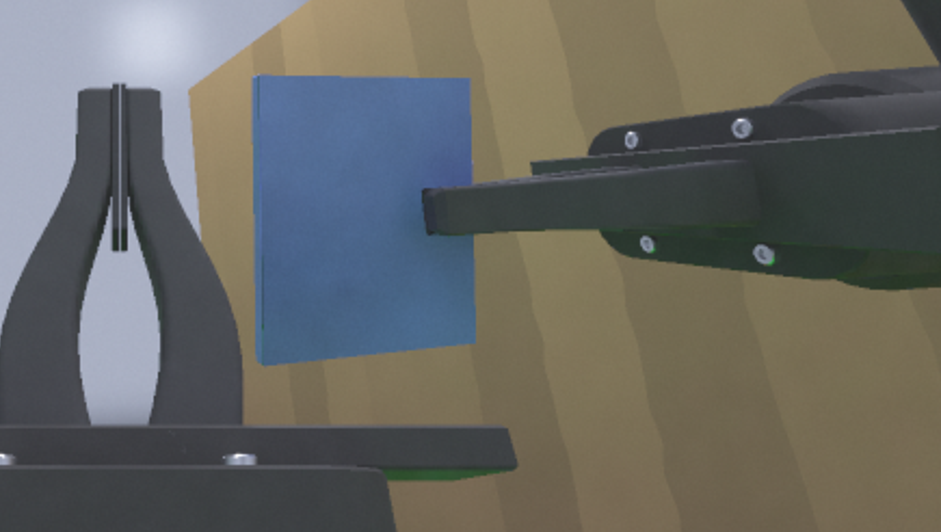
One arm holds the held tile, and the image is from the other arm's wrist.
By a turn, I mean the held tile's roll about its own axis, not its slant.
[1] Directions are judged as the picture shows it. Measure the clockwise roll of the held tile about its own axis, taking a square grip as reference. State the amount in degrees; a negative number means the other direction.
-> 5.2
